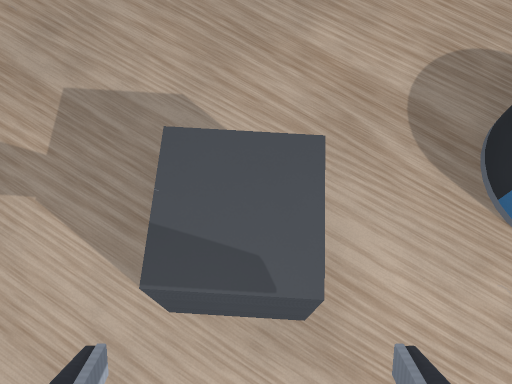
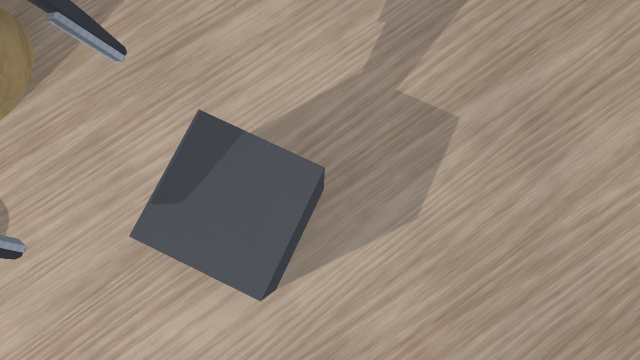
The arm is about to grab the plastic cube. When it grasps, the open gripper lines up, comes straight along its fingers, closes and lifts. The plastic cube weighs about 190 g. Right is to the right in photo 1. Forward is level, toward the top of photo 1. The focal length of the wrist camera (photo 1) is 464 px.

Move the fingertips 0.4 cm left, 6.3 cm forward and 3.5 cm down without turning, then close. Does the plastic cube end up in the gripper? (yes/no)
yes

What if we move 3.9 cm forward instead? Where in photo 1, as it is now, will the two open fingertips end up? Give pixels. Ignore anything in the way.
[125, 205] and [377, 206]

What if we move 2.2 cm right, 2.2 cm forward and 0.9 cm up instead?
[200, 262] and [485, 263]

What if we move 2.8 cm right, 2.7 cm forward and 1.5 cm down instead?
[229, 261] and [463, 262]

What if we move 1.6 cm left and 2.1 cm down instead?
[71, 361] and [315, 361]
